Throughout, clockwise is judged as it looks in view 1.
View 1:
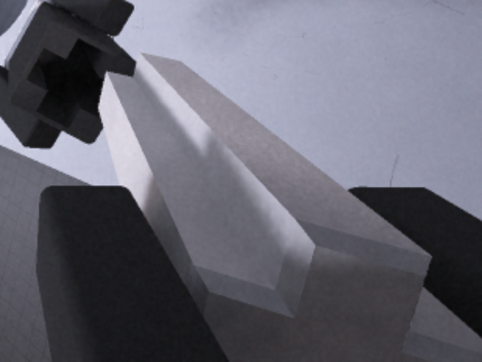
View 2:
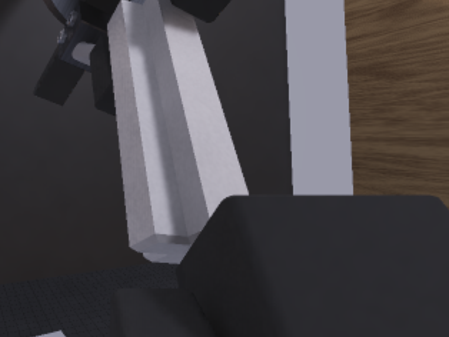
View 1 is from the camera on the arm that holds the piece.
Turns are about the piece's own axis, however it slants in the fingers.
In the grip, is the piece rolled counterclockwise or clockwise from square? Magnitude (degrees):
9.5 degrees clockwise
